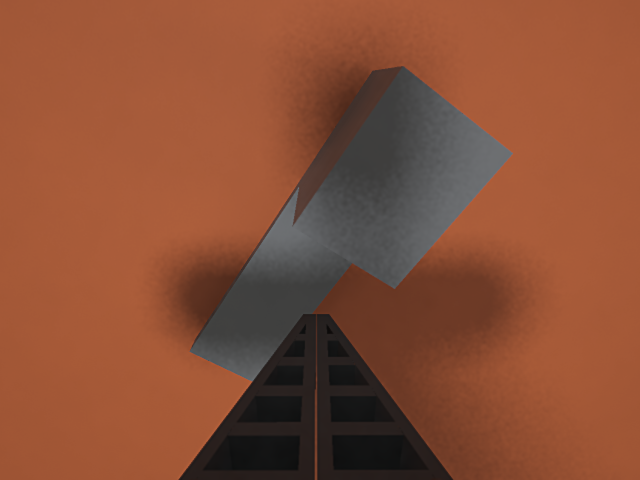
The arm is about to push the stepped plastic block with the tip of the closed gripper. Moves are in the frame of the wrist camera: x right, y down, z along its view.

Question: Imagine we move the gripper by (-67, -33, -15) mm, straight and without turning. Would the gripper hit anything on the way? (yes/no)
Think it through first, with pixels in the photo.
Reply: Path of the gripper's tip: (316, 320) to (60, 207)
Height above the table: 43 mm to 43 mm
Nothing is in the way.
Answer: no
